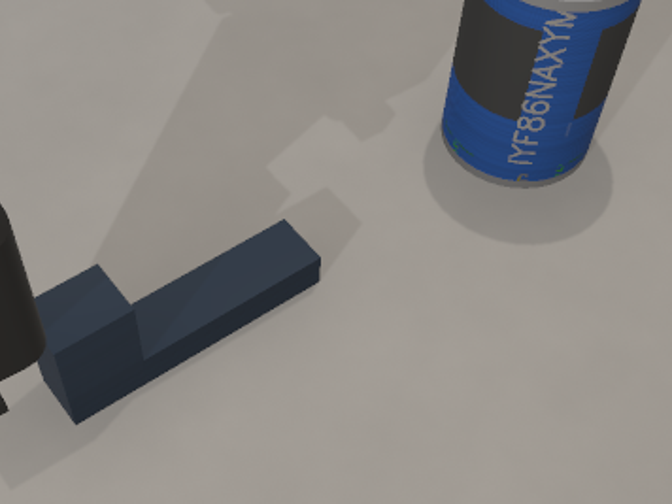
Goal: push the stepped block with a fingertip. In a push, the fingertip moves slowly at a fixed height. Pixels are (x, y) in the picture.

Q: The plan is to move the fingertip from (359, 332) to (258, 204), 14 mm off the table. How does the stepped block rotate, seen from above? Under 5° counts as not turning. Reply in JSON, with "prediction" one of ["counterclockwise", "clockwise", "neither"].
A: {"prediction": "counterclockwise"}

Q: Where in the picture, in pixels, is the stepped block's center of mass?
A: (149, 323)

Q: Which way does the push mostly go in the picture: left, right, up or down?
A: up
